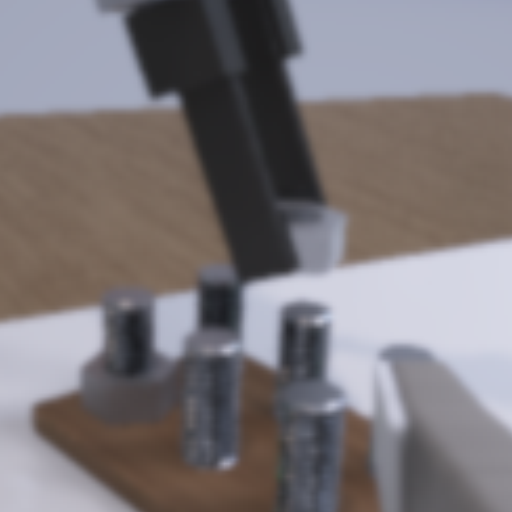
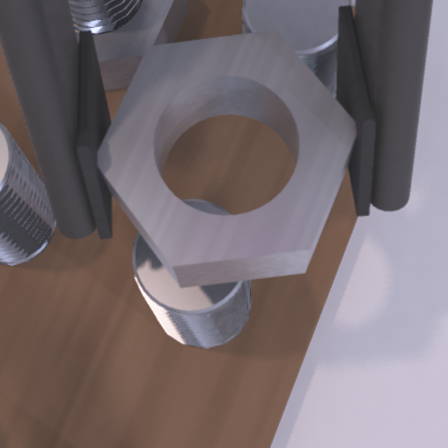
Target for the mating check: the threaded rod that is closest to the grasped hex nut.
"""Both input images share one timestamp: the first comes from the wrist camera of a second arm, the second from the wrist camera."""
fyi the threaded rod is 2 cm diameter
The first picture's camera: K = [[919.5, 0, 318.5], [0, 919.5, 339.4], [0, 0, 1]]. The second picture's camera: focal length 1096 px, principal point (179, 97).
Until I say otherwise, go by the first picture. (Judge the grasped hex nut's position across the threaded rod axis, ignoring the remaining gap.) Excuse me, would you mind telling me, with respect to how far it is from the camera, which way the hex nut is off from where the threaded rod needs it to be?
Too far from the camera
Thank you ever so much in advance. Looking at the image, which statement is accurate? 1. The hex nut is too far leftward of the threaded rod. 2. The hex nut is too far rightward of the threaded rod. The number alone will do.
1
